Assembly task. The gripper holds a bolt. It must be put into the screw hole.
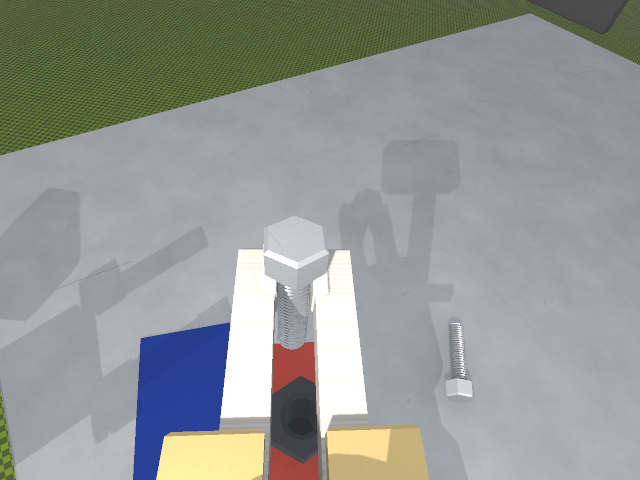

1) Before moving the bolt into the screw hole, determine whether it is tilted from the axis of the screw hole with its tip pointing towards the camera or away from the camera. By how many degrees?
towards, 5 degrees
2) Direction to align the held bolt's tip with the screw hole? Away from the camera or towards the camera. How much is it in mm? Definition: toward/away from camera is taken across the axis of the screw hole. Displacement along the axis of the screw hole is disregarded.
towards, 27.8 mm
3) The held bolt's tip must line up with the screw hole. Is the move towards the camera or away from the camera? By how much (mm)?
towards, 27.8 mm
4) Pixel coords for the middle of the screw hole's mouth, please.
(302, 414)
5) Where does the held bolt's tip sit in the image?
(292, 336)
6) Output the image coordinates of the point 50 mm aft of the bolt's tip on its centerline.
(295, 258)
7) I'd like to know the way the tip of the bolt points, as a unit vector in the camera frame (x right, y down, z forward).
[-0.07, 0.68, 0.73]
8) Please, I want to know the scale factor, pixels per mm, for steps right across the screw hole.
2.6
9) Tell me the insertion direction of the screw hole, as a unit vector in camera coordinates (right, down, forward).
[-0.08, 0.61, 0.79]
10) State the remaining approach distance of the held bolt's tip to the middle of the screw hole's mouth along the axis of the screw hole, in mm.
Can't tell exactly from nearly end-on: probably 4 to 21 mm. A look from the side would help.
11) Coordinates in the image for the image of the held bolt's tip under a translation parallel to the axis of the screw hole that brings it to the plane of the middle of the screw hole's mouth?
(291, 343)
